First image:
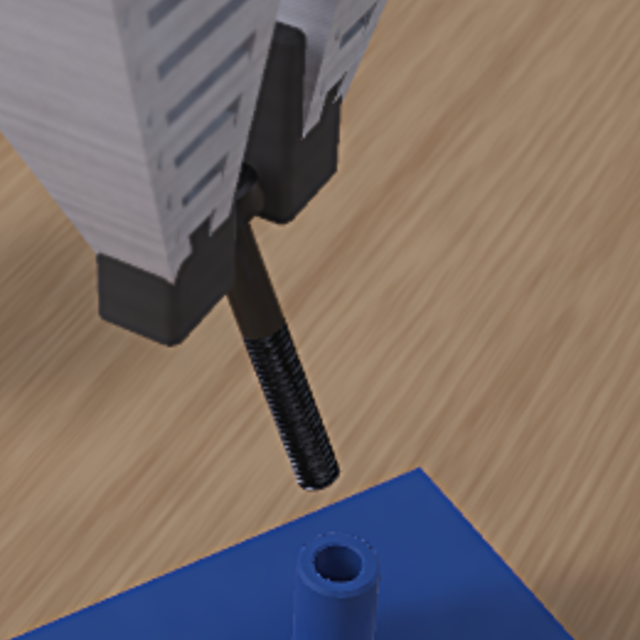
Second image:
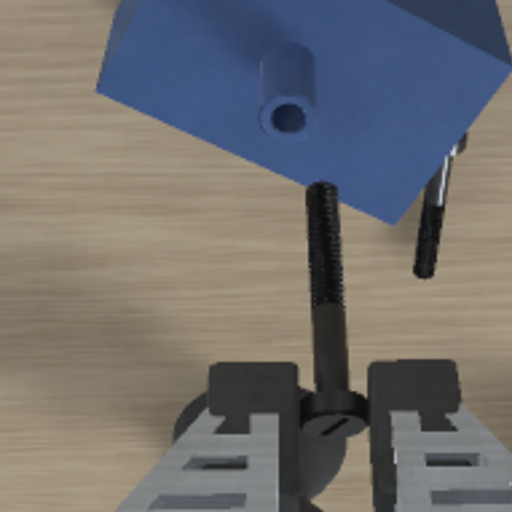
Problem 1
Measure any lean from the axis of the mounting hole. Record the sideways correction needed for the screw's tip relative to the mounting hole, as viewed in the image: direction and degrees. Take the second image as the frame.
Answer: Right, 2°
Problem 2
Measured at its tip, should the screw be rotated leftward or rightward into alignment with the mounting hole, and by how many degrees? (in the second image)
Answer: Rightward, 2°
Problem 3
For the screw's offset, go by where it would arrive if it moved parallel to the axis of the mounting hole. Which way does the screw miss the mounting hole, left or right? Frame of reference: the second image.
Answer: right
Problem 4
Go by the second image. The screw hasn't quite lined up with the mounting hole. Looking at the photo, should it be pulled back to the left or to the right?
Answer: It should be pulled back to the left.
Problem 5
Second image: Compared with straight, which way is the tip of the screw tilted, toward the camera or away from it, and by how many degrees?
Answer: Toward the camera, 21°
